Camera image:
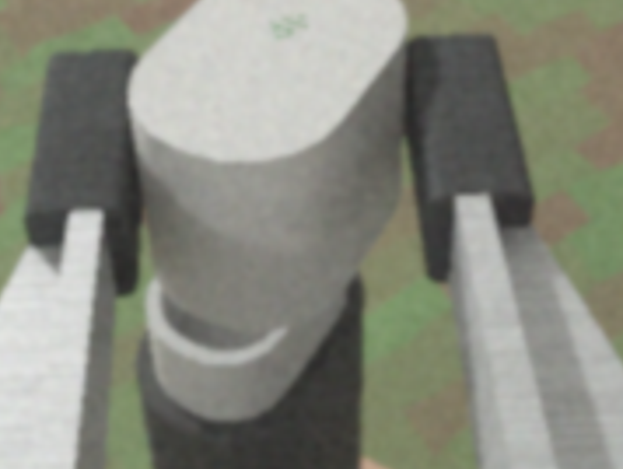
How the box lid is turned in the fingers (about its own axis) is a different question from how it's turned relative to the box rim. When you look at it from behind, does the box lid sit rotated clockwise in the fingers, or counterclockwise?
clockwise
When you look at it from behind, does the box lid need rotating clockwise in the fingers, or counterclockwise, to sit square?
counterclockwise
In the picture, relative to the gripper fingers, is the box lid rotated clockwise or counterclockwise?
It's rotated clockwise.
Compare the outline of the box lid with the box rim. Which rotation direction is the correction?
Clockwise
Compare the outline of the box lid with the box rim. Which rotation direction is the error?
Counterclockwise
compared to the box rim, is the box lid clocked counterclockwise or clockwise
counterclockwise
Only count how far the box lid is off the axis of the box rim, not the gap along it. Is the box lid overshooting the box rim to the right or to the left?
right
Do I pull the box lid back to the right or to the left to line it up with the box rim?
left
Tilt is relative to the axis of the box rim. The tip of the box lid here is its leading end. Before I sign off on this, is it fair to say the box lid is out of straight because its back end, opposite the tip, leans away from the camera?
Yes
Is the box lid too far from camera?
No
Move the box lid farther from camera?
Yes
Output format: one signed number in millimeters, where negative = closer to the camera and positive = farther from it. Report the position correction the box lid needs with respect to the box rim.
2
